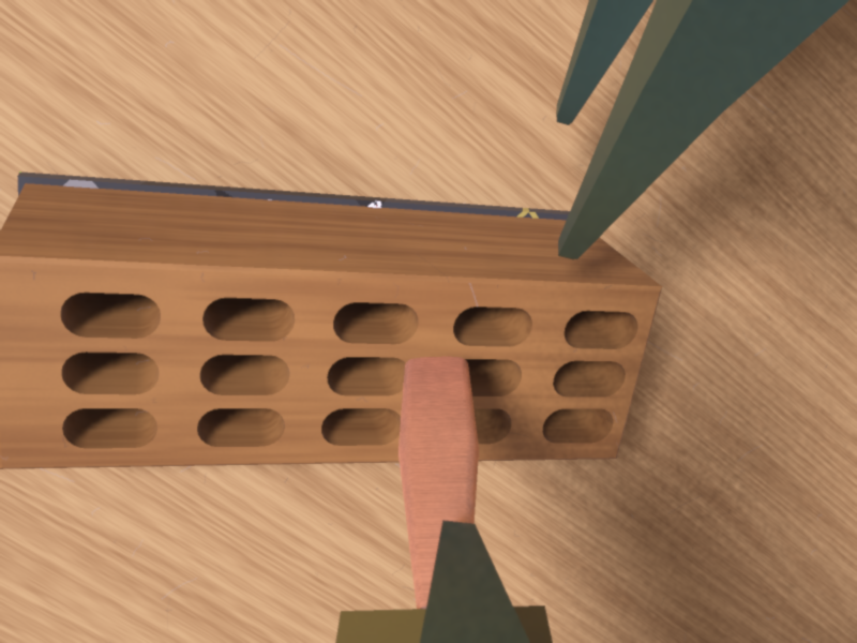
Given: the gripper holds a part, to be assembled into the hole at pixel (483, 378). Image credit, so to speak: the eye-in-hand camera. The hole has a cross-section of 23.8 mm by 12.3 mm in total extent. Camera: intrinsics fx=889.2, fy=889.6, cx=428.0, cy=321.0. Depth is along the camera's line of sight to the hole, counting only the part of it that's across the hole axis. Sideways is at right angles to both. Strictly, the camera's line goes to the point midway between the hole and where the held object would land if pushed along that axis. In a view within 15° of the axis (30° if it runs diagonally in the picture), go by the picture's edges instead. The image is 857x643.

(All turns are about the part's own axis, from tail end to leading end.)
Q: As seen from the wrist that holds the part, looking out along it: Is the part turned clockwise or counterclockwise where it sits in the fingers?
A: Counterclockwise
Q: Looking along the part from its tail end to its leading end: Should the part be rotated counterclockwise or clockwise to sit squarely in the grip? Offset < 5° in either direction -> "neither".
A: Clockwise
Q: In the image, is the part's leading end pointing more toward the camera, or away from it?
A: Away
